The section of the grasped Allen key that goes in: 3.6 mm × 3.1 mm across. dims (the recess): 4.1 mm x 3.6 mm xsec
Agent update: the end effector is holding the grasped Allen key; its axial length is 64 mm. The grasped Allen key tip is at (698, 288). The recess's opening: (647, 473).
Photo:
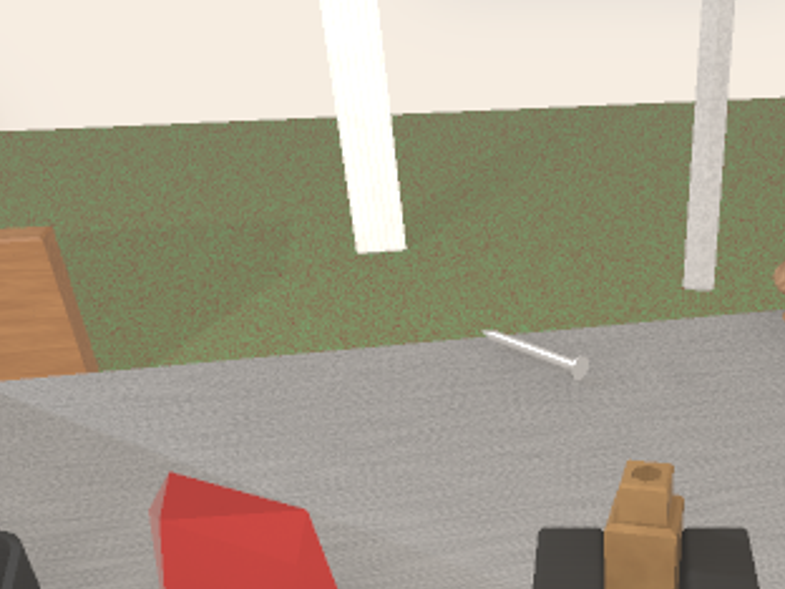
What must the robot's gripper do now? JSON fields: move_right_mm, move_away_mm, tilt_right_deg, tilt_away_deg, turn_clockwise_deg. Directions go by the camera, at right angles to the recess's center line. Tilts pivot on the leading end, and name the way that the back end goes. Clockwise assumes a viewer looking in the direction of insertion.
{"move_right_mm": -4.8, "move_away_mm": 7.6, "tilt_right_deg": -1, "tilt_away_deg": -14, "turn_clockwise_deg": 5}
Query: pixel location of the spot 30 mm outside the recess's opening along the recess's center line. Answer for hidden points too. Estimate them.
(655, 236)
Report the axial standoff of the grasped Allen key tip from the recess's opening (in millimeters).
27.0 mm
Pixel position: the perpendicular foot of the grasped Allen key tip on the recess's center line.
(654, 263)
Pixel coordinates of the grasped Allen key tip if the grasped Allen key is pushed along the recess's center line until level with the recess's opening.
(684, 508)
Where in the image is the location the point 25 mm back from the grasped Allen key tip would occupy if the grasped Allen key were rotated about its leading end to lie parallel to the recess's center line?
(714, 18)
